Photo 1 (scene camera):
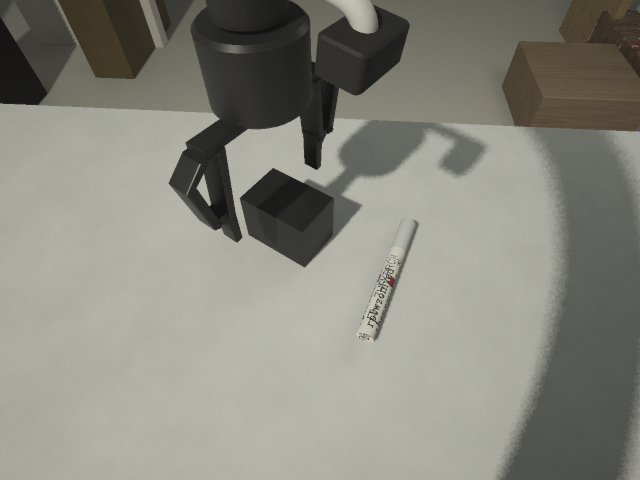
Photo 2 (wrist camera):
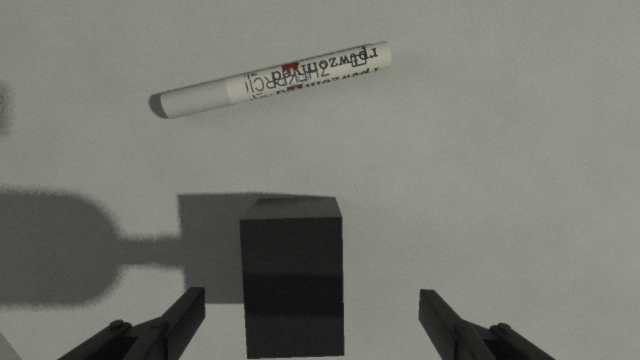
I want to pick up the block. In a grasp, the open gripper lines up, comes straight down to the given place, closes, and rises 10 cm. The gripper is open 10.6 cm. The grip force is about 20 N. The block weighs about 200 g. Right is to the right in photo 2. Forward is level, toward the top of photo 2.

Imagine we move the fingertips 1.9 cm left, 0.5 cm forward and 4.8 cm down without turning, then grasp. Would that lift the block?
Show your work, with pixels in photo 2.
Open fingertips: (199, 257) and (365, 259)
Their height above the table: 1.6 cm
Way in: clear.
The fingers overlap it by 4.2 cm from their tips.
Width at the pads: 5.1 cm
Once gripped, the pads press on it head-on.
Weight: about 200 g
Center of mass: (296, 267), 0.2 cm horizontally from the middle of where it's gripped
The pads can hold that.
Answer: Yes.
